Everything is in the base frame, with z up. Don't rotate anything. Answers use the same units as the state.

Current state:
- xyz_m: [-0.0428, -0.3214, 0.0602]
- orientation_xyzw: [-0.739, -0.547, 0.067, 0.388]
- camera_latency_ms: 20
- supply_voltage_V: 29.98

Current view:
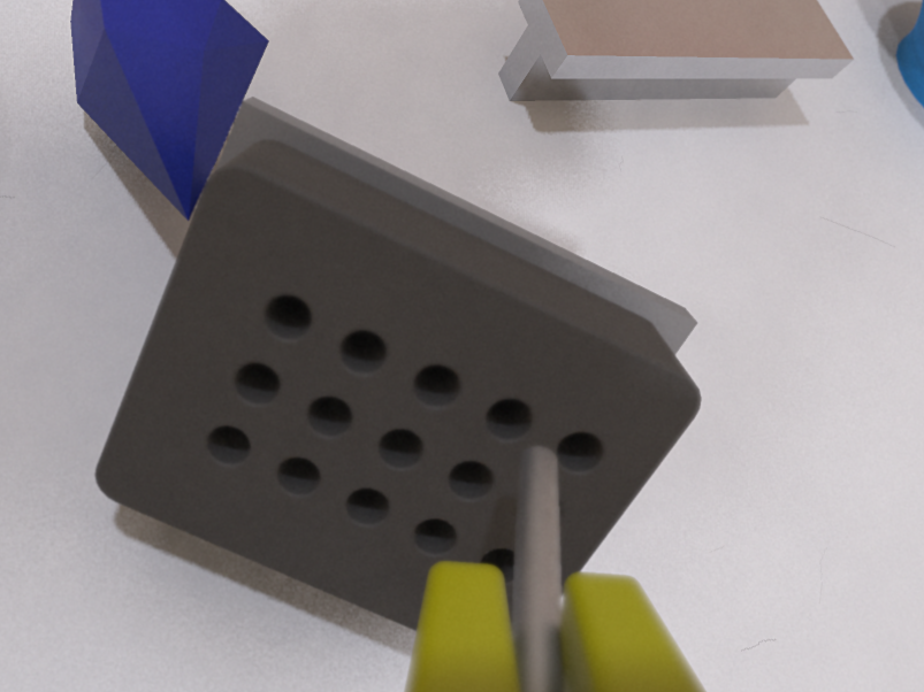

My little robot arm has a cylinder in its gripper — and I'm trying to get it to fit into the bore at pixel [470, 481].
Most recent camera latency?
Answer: 20 ms
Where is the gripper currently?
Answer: [-0.0428, -0.3214, 0.0602]
